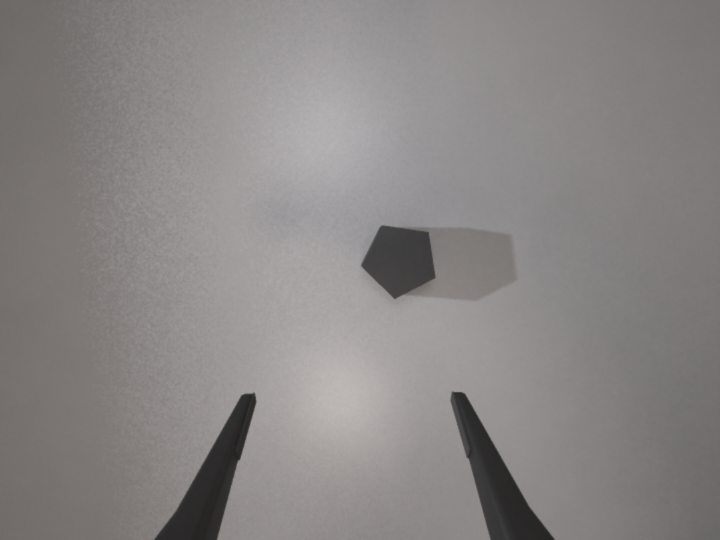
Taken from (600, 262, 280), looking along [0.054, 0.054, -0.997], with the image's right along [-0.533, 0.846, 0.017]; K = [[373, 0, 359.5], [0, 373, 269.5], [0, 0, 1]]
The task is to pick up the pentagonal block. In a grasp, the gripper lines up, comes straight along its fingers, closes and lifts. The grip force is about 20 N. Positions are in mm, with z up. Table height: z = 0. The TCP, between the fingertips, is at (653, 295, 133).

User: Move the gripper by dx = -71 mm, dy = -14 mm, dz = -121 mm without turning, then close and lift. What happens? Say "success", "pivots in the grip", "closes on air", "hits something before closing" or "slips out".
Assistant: success

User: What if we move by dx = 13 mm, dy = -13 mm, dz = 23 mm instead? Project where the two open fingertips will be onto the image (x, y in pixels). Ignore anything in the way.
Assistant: (185, 435) and (415, 433)

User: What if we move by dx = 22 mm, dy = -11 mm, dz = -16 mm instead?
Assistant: (219, 410) and (395, 409)

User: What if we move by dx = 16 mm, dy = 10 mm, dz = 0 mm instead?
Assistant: (257, 442) and (450, 441)

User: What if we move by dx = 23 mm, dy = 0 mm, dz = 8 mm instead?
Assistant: (219, 454) and (423, 452)

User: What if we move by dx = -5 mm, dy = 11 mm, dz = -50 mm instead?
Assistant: (303, 361) and (448, 361)

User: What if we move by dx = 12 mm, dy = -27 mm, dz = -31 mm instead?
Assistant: (211, 363) and (374, 362)

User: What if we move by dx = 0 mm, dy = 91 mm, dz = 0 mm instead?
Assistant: (444, 508) and (631, 506)

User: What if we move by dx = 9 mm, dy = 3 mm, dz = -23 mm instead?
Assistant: (264, 395) and (433, 394)
